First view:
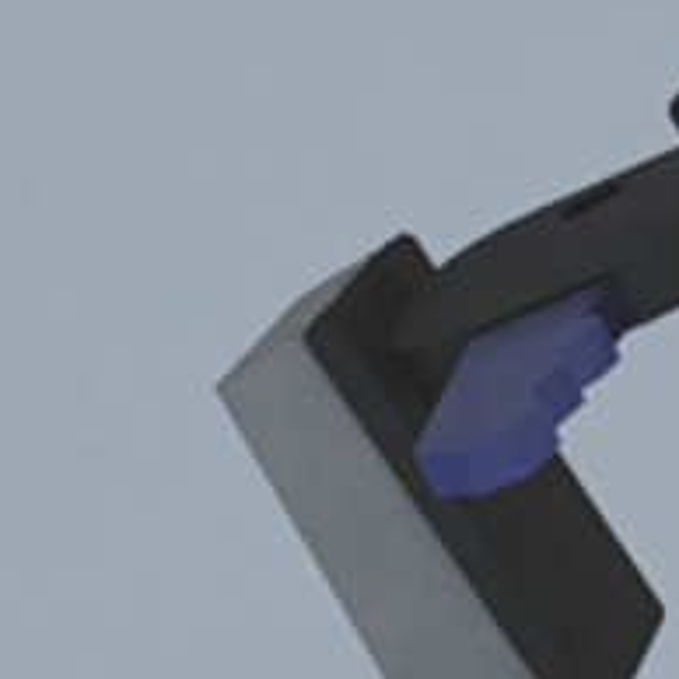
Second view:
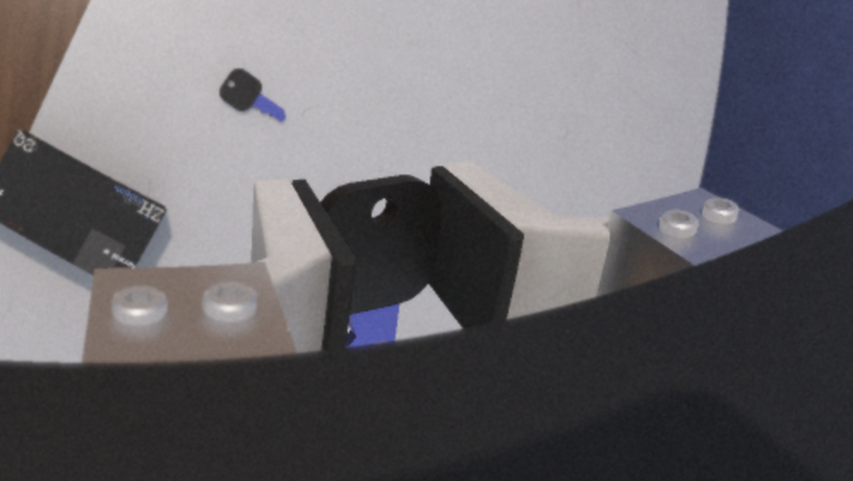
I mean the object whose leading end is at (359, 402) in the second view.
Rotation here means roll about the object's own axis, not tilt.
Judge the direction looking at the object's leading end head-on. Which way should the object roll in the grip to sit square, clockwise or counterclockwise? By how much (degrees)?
counterclockwise, 8 deg

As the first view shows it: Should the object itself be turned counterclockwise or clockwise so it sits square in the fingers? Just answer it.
counterclockwise
